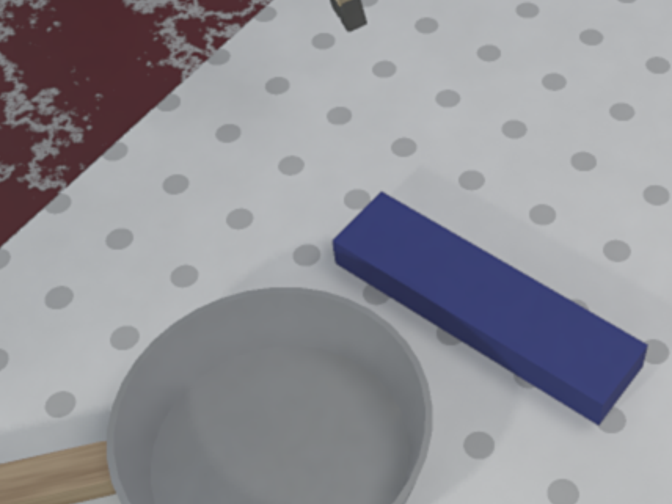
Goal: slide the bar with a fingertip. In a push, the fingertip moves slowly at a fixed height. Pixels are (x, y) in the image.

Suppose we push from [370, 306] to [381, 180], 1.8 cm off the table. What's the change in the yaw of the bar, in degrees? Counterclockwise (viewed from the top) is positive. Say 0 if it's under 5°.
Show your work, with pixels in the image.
In the image, it goes mostly up.
The center of mass is at [484, 302]. Projected to the push's height, it's at [484, 295].
The push's line passes left of the center of mass.
Pushing up, left of the center of mass, turns it clockwise.
Answer: -25
